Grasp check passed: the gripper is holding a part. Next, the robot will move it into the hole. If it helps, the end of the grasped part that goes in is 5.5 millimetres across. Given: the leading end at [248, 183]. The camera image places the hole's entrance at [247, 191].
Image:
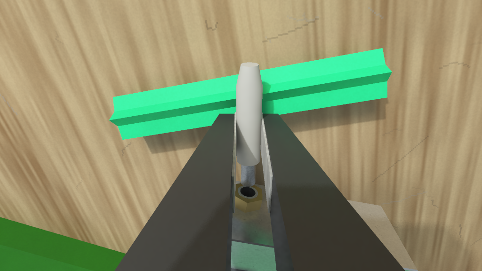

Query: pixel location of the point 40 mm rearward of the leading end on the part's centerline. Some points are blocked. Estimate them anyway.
[249, 82]
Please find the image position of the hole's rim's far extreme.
[248, 187]
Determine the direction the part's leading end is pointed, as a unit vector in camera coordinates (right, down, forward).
[0.00, 0.89, 0.46]
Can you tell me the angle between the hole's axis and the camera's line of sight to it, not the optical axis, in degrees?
53°
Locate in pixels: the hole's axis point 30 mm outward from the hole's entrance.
[264, 120]
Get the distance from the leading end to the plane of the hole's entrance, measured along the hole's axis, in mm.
1.5 mm
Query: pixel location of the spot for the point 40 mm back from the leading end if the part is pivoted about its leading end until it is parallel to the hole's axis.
[270, 84]
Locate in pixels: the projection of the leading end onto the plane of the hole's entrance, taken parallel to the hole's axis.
[247, 187]
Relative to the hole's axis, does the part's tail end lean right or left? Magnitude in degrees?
left, 10°
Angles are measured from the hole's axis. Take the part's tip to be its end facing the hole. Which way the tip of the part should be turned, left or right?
It should be turned to the left.
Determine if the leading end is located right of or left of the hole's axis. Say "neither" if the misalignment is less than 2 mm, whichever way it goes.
neither
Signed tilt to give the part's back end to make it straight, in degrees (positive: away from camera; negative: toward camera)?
+2°
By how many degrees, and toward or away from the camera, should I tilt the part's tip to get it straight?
2 degrees, toward the camera.
